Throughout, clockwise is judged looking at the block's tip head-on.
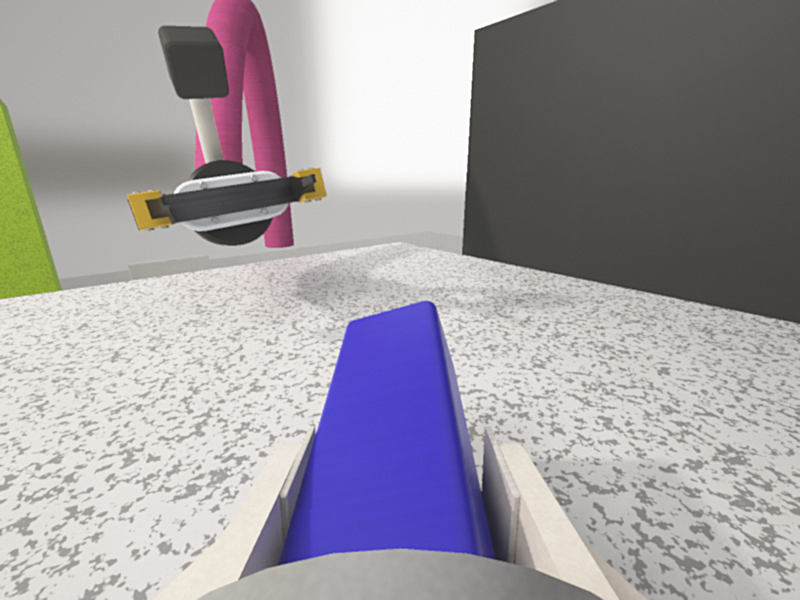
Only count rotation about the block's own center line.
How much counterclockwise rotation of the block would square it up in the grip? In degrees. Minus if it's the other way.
17
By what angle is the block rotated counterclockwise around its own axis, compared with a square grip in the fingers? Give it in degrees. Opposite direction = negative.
-17
